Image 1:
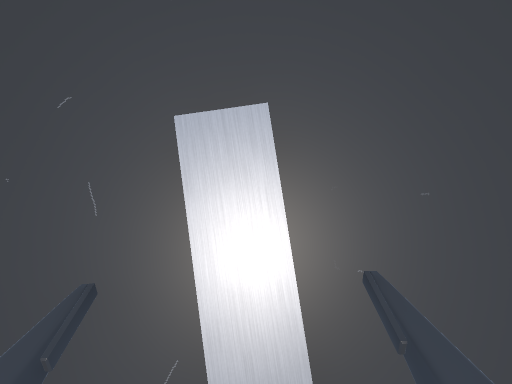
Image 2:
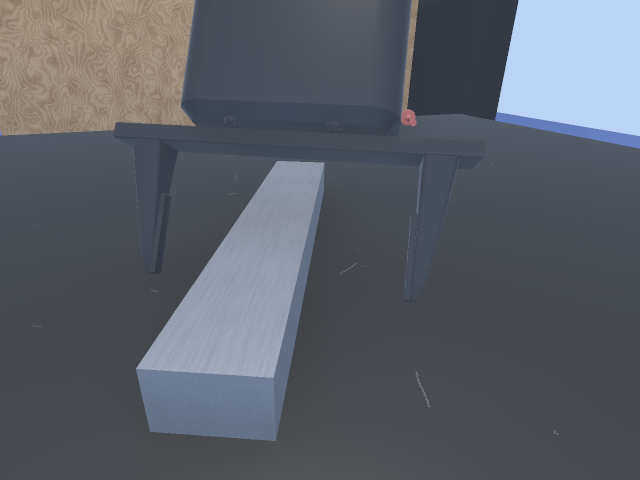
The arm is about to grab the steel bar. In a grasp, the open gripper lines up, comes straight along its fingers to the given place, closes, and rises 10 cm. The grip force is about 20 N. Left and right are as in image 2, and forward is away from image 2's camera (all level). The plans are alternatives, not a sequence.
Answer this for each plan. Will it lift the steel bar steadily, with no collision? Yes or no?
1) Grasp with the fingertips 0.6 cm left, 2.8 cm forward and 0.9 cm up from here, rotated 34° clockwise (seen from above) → No
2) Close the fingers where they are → No
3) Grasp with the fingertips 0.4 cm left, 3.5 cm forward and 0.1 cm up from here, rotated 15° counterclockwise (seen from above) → Yes
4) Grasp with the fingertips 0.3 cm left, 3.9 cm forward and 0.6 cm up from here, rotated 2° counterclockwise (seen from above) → Yes
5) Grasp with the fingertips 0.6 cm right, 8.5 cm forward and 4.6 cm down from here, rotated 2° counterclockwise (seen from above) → No
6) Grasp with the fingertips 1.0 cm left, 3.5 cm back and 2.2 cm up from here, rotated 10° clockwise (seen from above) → No
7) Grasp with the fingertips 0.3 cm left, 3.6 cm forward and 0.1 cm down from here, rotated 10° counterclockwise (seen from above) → Yes
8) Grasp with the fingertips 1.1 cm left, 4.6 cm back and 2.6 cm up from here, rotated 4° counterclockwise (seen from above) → No
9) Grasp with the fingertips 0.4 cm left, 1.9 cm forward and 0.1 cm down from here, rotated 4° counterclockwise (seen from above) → Yes
